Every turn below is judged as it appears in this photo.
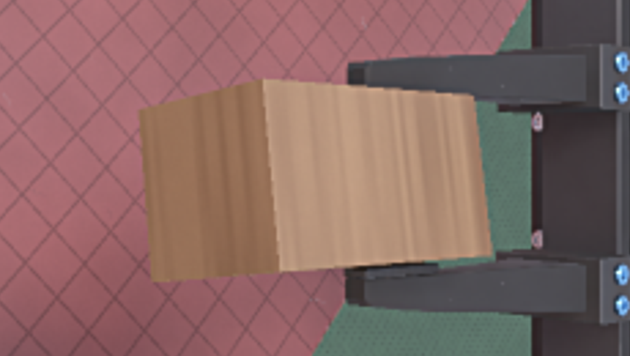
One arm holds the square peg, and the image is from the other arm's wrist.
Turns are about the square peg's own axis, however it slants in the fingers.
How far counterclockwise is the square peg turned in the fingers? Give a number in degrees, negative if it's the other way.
8
